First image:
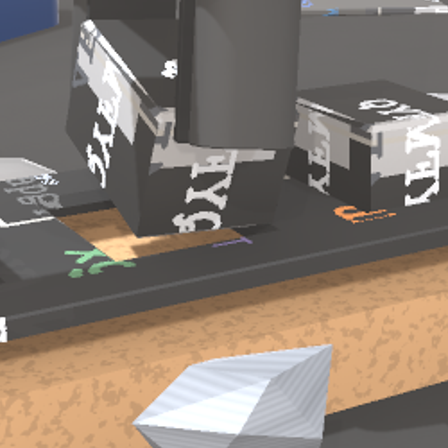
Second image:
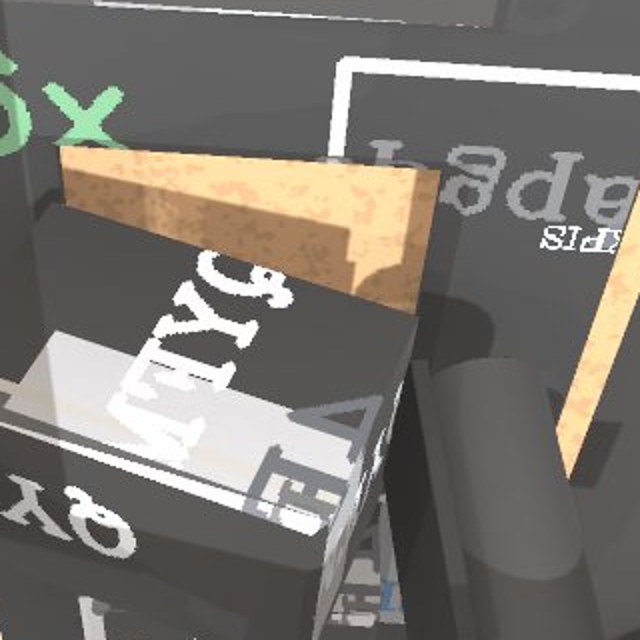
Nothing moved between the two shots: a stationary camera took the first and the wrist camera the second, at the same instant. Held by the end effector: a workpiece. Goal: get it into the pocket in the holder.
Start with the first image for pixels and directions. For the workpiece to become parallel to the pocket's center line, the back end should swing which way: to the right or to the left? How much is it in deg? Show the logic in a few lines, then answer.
Leading end at (166, 180)
10 mm back along its center line: (176, 127)
If it were straight, that would be at (164, 120)
The difference has a component of 12.3 px to the right
At about 6.37 px/mm, that's 12.3 / 6.37 = 1.9 mm
Its back end leans asin(1.9 / 10) = 11° that way, so its leading end points to the left
So: Left, 11°
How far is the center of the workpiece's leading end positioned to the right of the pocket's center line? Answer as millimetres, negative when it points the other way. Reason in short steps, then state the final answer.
Leading end at (166, 180), pocket at (151, 214)
Gap along the axis ≈ 5.5 mm
Pushed straight in, it lands at (167, 213)
Its miss has a component of 15.8 px to the right
Scale that way ≈ 6.25 px/mm
Offset = 15.8 / 6.25 = 2.5 mm
So: 2.5
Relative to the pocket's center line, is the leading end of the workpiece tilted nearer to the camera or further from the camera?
Further
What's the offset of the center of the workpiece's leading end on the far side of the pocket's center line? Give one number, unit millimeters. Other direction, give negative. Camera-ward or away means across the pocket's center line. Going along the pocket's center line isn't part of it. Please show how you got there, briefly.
The first image: leading end at (166, 180), pocket at (151, 214)
The second image: leading end at (232, 347), pocket at (244, 282)
Let g be the gap along the axis, d the offset away from the first image's camera, and s the offset to the right in the first image
s ≈ 2.5 mm
In the first image it looks 5.4 mm out along the axis: 0.95 g + 0.31 d = 5.4
In the second image it looks -0.5 mm across the axis (right is positive): 0.93 d - 0.37 s = -0.5
Solving: g = 5.5 mm, d = 0.5 mm
So: 0.5
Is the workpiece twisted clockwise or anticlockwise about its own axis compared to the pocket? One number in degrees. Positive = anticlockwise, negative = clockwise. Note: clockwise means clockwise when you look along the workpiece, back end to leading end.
-1
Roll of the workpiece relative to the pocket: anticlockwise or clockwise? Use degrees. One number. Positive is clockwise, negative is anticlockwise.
1
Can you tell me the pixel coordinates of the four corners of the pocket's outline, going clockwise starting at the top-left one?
(45, 201), (176, 180), (263, 228), (121, 255)
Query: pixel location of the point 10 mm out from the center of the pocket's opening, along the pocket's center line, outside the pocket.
(149, 155)
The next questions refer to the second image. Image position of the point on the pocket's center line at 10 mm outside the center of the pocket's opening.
(237, 364)
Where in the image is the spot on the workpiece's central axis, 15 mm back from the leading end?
(160, 479)
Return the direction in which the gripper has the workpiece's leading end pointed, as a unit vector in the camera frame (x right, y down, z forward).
[0.36, -0.75, 0.55]
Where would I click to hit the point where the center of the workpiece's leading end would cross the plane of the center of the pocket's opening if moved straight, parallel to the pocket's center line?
(237, 303)
